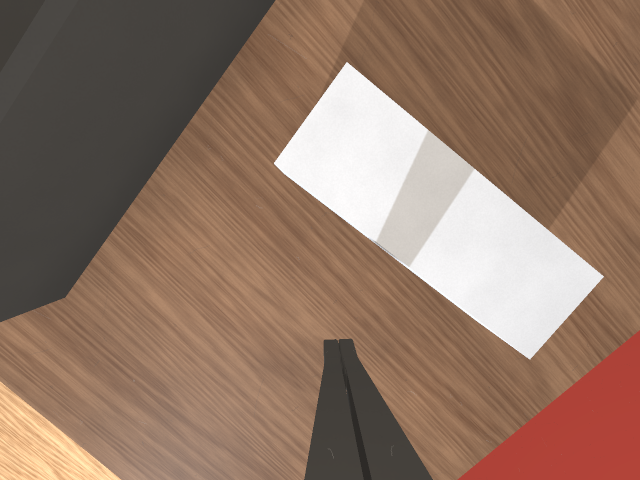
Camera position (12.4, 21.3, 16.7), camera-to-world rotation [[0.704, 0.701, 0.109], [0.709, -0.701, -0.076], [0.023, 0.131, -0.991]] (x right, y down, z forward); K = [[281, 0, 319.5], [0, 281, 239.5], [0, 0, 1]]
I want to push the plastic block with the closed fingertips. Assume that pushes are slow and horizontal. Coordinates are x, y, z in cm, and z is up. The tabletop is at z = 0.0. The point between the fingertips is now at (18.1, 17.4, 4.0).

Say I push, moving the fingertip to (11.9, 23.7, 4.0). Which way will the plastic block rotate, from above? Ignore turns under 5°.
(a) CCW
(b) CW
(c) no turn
b
